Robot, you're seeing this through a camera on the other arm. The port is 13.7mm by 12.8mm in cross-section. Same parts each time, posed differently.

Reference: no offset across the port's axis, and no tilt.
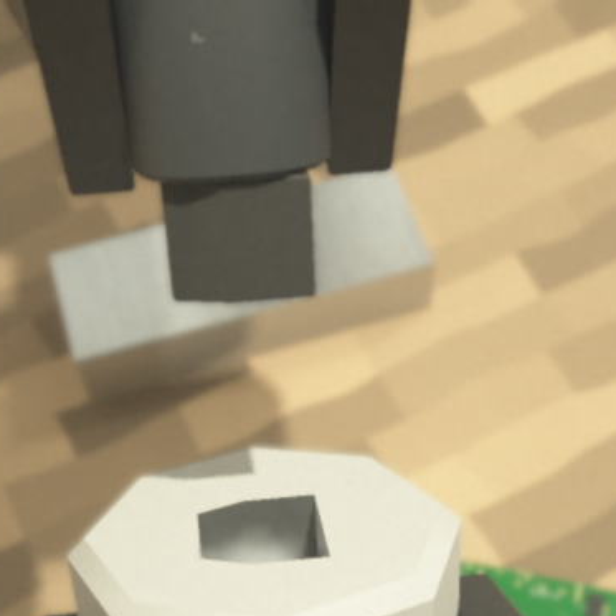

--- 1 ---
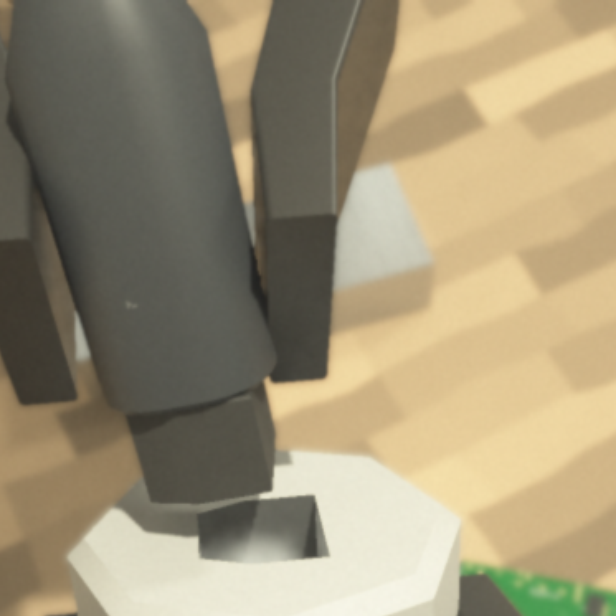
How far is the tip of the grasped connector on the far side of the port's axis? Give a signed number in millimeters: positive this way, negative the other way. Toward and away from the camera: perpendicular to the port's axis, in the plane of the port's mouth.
1.4
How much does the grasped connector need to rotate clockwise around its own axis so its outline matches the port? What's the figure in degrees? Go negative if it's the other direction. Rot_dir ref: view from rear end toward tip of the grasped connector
-6
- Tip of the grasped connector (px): (215, 472)

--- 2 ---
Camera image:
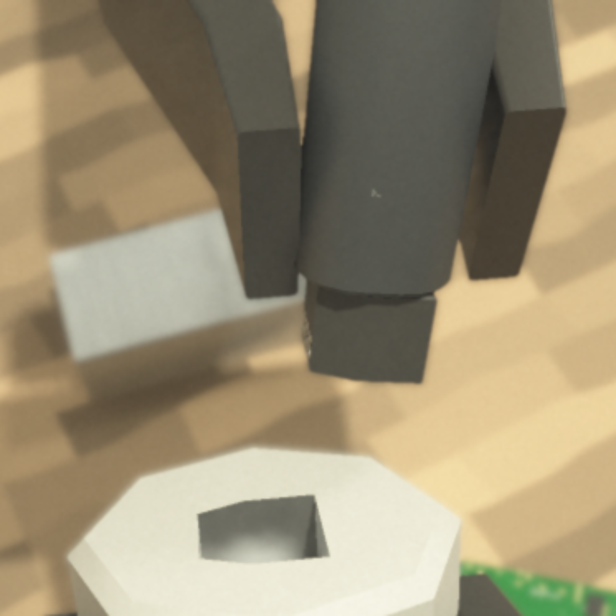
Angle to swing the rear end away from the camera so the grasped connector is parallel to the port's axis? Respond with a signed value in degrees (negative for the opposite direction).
6
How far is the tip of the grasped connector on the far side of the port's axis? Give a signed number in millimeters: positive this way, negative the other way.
18.9
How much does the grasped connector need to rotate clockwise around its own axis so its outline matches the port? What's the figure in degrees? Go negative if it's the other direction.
0
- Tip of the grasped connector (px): (358, 356)

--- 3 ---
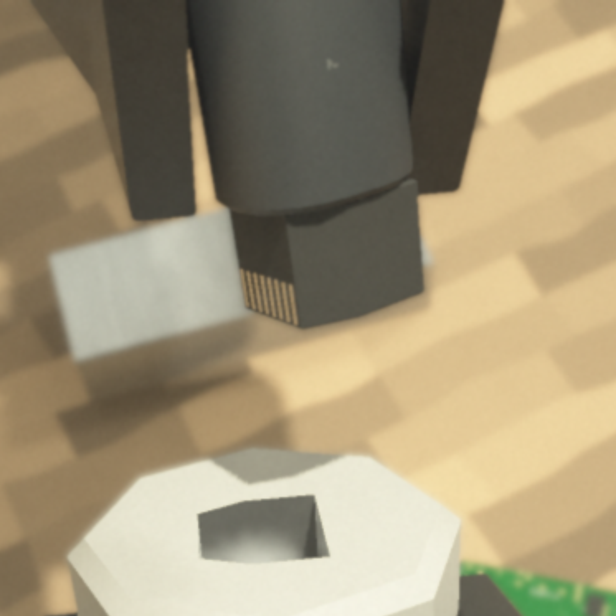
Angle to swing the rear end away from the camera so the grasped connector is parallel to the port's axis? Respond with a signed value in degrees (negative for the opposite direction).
1
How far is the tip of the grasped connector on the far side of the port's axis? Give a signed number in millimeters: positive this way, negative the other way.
0.4
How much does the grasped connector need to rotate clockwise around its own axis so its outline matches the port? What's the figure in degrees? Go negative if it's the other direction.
29
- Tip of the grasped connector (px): (327, 300)

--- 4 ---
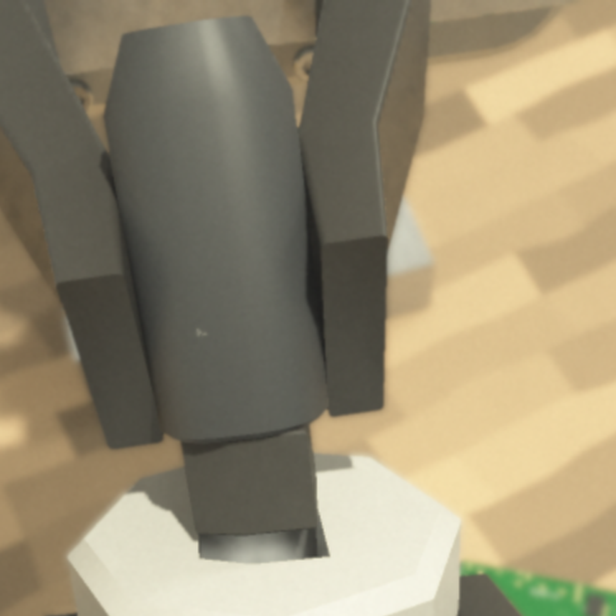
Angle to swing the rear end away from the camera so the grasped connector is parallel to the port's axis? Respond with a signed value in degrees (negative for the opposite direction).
-7
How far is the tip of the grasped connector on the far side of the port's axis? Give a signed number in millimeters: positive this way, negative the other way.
1.5
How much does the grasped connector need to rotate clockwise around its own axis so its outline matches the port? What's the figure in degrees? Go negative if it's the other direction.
-6
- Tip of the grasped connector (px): (258, 511)

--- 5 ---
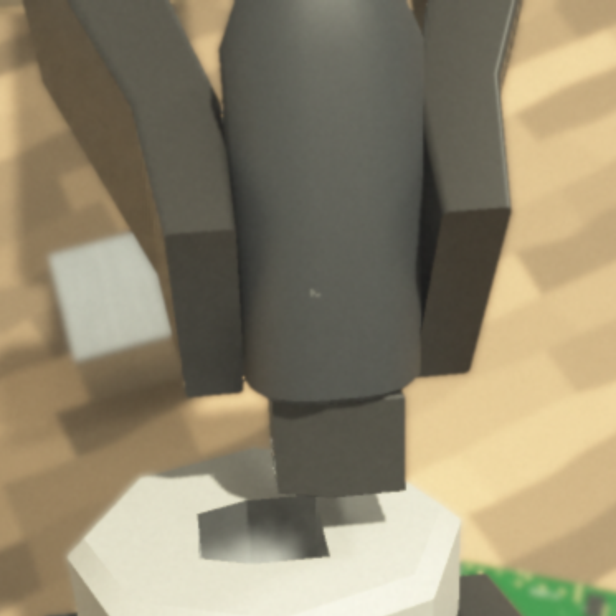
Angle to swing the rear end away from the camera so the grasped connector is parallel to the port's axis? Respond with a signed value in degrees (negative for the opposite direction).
0
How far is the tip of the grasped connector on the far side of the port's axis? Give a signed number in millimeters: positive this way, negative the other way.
2.0
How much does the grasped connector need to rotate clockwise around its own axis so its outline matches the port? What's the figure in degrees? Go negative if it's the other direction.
0
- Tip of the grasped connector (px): (334, 469)

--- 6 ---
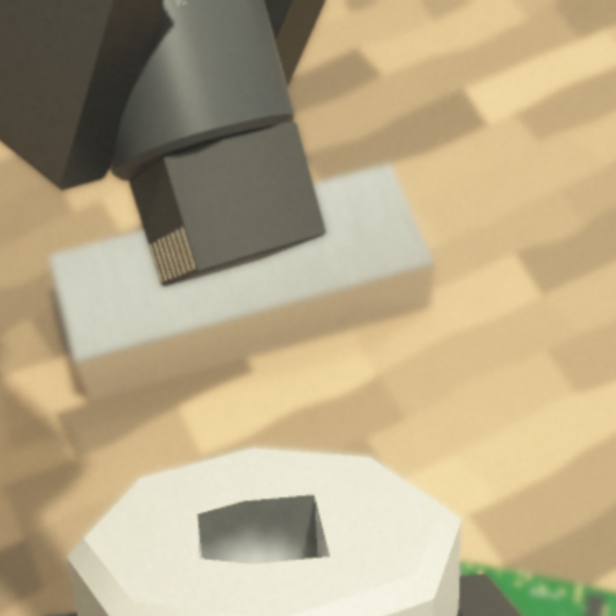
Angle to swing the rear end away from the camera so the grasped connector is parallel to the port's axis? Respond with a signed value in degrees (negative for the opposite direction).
-17
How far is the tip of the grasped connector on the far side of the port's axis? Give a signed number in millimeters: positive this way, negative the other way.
3.0
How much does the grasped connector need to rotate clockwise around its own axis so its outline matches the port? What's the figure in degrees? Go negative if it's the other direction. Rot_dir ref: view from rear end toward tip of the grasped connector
26
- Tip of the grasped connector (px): (238, 264)

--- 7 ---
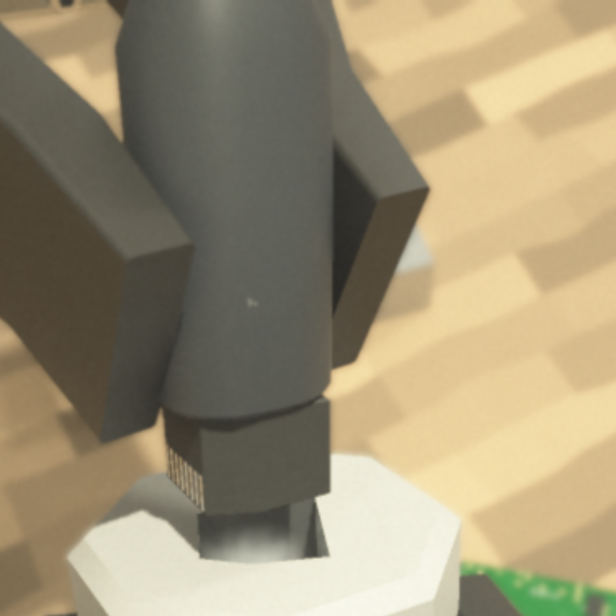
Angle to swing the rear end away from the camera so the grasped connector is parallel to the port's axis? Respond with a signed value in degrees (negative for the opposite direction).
1
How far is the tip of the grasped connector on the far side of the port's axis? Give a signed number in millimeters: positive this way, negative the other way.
-1.6
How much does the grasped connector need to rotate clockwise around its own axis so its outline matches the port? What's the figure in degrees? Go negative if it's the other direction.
23
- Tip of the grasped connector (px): (243, 482)
